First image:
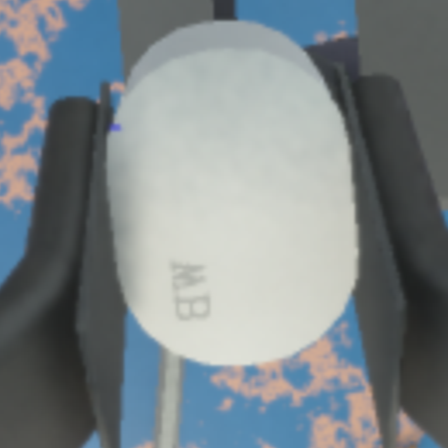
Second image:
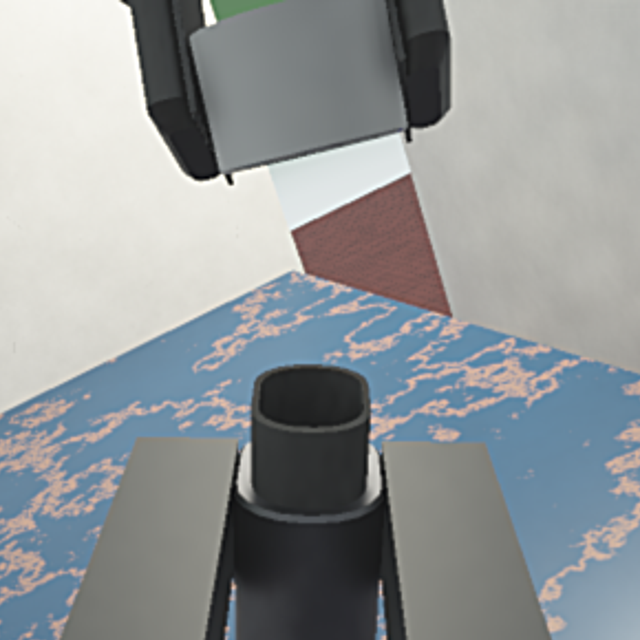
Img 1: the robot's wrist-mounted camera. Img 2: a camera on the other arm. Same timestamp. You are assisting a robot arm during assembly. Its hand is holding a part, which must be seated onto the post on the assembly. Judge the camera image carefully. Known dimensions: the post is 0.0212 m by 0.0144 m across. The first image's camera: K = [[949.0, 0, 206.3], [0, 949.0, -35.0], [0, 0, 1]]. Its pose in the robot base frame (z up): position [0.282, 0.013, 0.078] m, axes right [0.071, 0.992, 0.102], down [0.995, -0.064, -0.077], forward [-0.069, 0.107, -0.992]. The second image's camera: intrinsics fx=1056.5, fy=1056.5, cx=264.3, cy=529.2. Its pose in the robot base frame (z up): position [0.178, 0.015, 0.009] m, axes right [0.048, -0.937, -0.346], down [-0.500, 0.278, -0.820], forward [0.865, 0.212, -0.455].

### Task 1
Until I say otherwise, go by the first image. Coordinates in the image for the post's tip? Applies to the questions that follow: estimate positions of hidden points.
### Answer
(283, 159)
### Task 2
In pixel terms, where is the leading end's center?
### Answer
(228, 158)
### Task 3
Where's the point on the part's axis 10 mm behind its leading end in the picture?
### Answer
(231, 196)
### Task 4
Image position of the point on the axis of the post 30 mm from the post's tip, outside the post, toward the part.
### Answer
(228, 207)
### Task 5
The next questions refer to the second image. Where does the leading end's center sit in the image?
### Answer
(314, 153)
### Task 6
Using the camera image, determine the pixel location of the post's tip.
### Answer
(311, 395)
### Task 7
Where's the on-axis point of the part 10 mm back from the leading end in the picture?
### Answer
(293, 51)
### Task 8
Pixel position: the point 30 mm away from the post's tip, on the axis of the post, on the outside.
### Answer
(316, 138)
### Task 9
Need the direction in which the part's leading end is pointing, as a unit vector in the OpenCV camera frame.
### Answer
[0.22, 0.92, 0.31]
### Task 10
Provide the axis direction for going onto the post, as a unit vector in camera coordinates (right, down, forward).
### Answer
[0.00, 0.87, 0.50]
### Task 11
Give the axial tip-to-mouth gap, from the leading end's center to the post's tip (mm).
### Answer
29.3
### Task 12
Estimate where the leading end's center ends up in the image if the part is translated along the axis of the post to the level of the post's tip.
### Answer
(308, 410)
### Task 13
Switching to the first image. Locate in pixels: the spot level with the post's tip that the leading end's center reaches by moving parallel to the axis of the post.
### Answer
(282, 123)
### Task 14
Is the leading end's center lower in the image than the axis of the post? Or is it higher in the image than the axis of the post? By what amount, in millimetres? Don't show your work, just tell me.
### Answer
4.4 mm higher
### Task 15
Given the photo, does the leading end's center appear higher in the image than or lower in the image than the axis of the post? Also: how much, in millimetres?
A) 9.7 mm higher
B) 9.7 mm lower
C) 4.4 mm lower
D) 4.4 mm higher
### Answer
D
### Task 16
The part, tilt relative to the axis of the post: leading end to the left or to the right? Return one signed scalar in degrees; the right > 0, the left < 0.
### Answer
-14.1
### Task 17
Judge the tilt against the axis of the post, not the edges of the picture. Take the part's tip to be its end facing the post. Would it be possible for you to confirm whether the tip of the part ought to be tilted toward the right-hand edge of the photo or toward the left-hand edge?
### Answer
It ought to be tilted toward the right-hand edge.
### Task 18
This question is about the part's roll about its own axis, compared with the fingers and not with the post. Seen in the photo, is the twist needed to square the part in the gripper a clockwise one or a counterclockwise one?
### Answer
It's a clockwise twist.
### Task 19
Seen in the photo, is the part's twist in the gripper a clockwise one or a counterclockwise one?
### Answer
It's a counterclockwise twist.
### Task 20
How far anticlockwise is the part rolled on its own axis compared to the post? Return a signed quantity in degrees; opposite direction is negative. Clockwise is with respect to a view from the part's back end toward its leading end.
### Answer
+0.2
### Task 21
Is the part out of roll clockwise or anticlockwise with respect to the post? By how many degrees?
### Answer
0.2° anticlockwise
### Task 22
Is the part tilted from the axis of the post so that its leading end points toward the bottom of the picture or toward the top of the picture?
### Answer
up
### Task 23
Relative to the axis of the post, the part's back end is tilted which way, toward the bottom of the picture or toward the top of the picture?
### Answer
down
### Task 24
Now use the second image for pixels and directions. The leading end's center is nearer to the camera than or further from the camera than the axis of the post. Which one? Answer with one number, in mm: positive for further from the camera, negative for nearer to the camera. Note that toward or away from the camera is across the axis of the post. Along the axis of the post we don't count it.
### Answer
-4.4
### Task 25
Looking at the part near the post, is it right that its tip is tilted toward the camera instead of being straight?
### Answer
Yes
